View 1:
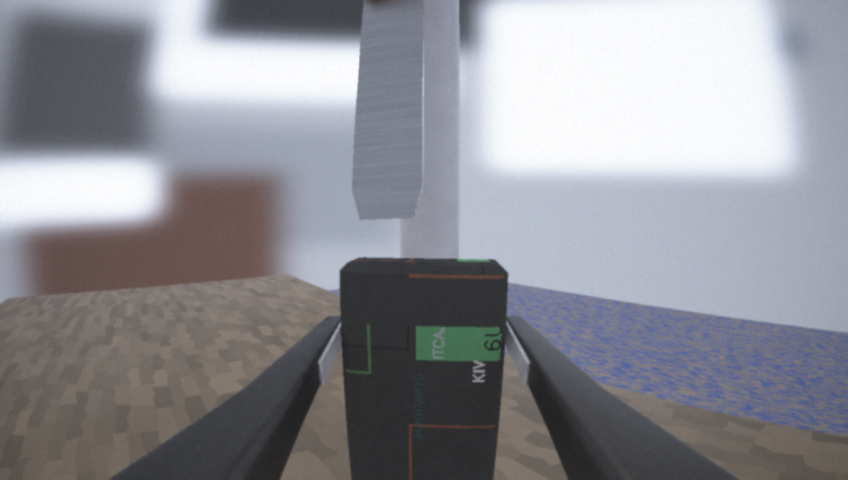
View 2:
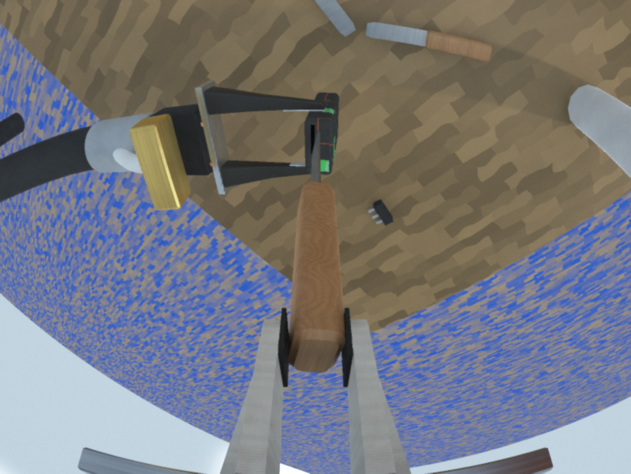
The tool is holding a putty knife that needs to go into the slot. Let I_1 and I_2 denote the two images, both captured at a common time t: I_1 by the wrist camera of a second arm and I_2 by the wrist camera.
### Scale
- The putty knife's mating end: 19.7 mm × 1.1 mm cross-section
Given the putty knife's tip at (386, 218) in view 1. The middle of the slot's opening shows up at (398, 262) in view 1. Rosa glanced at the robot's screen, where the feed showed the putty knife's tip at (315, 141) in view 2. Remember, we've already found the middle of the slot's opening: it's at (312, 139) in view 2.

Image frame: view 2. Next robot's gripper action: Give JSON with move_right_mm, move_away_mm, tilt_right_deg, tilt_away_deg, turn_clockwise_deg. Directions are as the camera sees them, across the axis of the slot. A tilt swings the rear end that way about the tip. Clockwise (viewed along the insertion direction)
{"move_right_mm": -2.0, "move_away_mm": 4.5, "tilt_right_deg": -6, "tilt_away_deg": 3, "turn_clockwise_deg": -11}
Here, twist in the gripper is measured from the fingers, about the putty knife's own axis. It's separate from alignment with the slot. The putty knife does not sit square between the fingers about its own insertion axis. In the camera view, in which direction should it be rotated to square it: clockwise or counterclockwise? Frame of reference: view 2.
Counterclockwise
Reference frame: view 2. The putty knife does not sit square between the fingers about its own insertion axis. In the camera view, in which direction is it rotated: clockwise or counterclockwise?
Clockwise
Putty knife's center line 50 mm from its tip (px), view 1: (390, 50)
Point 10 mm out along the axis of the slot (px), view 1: (398, 223)
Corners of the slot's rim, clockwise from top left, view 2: (310, 124), (314, 124), (314, 154), (310, 153)
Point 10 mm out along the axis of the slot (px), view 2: (310, 145)
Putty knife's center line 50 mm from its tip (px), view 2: (315, 178)
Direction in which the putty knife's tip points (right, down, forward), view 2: [0.00, -0.62, 0.79]
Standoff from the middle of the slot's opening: 11.0 mm
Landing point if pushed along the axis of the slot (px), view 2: (317, 134)
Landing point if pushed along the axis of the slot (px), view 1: (386, 260)
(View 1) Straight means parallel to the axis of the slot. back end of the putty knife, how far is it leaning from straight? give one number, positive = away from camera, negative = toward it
+7°
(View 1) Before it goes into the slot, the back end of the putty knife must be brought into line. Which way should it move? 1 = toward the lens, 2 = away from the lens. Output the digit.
1
